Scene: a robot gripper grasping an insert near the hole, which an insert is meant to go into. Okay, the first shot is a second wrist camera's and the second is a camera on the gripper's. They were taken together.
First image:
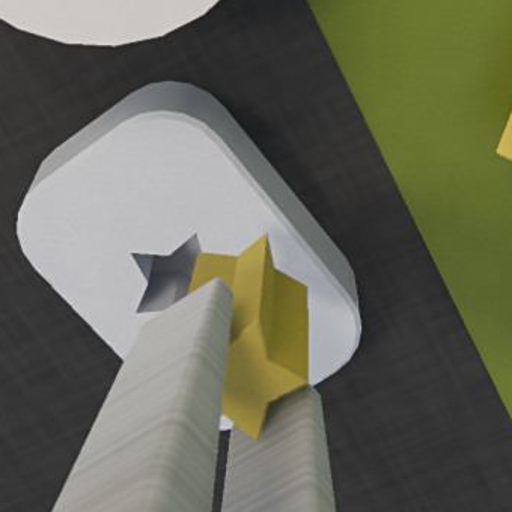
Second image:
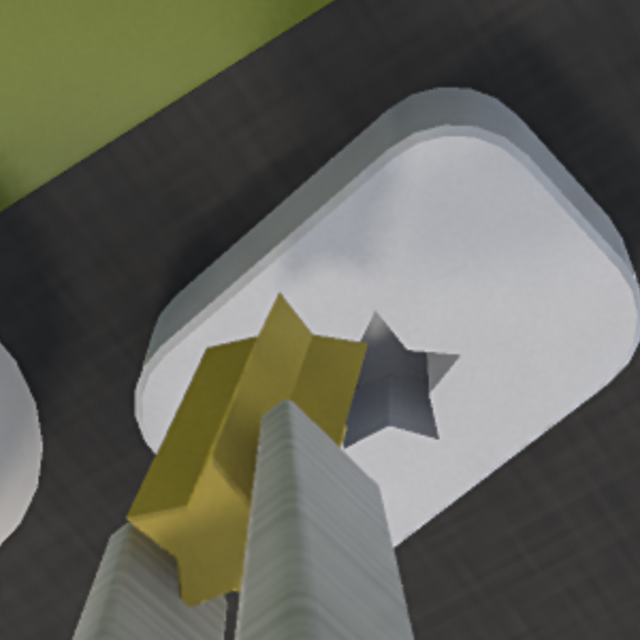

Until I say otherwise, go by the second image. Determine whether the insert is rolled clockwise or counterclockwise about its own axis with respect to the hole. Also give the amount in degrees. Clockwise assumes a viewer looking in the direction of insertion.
1 deg clockwise

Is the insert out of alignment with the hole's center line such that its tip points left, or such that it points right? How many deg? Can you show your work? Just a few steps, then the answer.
Tip at [290, 367]
30 mm back along its center line: [239, 507]
If it were straight, that would be at [275, 500]
The difference has a component of 35.9 px left
At about 9.95 px/mm, that's 35.9 / 9.95 = 3.6 mm
Its back end leans asin(3.6 / 30) = 7° that way, so its tip points right
So: 7 deg right

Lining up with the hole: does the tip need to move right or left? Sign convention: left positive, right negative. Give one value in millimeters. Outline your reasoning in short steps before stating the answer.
Tip at [290, 367], hole at [384, 385]
Gap along the axis ≈ 18.9 mm
Pushed straight in, it lands at [297, 301]
Its miss has a component of 90.8 px left
Scale that way ≈ 7.73 px/mm
Offset = 90.8 / 7.73 = 11.7 mm
So: -11.7

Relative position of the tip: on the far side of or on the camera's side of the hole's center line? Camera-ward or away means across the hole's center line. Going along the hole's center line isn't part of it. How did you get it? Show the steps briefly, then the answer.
The second image: tip at [290, 367], hole at [384, 385]
The first image: tip at [248, 284], hole at [180, 282]
Let g be the gap along the axis, d the offset away from the second image's camera, and s the offset to the right in the second image
s ≈ -11.7 mm
In the second image it looks -2.2 mm out along the axis: 0.45 g + 0.89 d + 0.05 s = -2.2
In the first image it looks 11.2 mm across the axis (right is positive): -1.0 d + 0.02 s = 11.2
Solving: g = 19.0 mm, d = -11.4 mm
So: Camera's side

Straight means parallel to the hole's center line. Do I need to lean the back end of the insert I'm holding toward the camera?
Yes.
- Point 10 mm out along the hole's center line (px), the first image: [176, 309]
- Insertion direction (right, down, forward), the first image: [-0.04, -0.47, 0.88]
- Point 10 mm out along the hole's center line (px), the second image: [384, 422]
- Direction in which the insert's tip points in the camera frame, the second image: [0.12, -0.48, 0.87]
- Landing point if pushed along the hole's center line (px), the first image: [250, 235]
